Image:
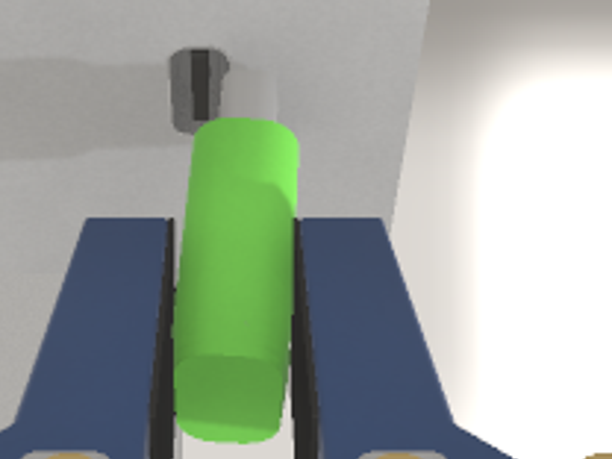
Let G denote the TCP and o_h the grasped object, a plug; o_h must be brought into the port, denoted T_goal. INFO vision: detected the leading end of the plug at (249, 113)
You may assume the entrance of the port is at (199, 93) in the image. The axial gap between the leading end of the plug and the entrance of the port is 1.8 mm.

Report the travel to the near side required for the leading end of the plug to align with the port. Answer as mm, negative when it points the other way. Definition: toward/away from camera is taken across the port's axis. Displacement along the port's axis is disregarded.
1.7

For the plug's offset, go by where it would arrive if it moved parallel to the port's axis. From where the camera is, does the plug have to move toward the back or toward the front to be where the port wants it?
front

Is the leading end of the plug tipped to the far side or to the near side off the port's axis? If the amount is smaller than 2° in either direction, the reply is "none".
far side

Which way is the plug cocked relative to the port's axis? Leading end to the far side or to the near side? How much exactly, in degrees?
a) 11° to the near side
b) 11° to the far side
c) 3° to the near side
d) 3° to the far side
d

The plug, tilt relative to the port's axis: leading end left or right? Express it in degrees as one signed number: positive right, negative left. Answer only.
4

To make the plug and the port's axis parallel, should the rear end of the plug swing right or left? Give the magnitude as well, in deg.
right, 4°

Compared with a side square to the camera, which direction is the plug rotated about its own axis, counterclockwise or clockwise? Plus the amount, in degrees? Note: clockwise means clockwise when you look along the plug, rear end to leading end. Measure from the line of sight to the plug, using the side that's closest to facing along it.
counterclockwise, 2°
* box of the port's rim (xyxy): [169, 47, 229, 134]
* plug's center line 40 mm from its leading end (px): (228, 392)
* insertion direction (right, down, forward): [0.00, -0.79, 0.62]
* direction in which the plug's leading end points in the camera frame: [0.06, -0.75, 0.66]
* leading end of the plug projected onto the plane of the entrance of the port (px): (249, 102)
